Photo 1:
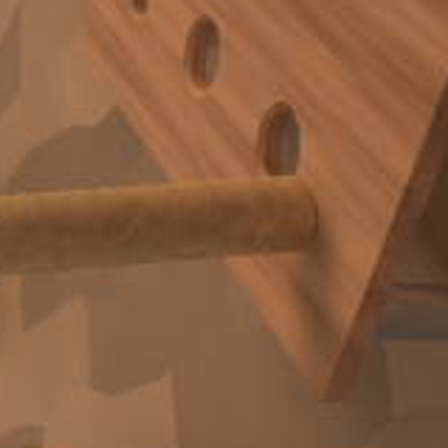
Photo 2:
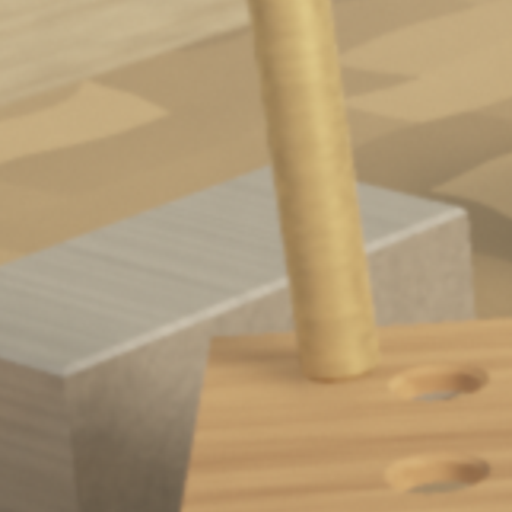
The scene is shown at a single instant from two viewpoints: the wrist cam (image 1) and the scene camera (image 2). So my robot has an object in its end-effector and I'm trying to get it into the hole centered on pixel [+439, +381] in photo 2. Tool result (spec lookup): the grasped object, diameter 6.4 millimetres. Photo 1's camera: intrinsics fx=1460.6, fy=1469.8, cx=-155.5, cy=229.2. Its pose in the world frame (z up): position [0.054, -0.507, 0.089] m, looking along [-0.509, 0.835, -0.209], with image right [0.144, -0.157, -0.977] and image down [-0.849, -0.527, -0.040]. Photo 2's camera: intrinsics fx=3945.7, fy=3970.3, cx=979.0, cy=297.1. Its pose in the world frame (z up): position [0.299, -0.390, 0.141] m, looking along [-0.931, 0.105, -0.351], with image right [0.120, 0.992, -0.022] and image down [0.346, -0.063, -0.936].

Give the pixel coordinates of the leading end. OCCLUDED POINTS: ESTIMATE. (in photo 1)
[302, 212]

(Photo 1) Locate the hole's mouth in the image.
[277, 147]

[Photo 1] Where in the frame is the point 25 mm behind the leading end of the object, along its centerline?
[25, 234]

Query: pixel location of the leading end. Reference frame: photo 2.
[341, 373]

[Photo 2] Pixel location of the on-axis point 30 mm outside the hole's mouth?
[412, 23]

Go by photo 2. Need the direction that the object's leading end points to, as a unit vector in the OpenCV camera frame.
[0.09, 0.96, 0.27]

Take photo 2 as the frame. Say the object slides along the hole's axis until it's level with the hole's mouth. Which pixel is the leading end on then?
[342, 378]

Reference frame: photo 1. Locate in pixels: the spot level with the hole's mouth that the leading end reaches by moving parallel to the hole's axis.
[307, 213]

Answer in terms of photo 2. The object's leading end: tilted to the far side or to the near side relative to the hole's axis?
Near side

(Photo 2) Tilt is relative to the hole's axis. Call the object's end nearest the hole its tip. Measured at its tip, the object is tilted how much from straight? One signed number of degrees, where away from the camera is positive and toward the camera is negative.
-5°

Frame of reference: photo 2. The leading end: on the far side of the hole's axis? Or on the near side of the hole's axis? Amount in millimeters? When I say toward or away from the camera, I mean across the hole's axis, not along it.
Far side, 2.5 mm

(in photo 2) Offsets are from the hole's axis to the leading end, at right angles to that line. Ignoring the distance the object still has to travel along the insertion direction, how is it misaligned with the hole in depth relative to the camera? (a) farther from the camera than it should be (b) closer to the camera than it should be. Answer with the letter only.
a

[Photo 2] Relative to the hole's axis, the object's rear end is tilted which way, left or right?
Left

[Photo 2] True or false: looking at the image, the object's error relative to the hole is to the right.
False

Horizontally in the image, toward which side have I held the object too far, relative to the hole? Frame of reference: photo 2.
The left.

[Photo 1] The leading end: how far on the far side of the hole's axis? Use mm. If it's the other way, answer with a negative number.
-5.9
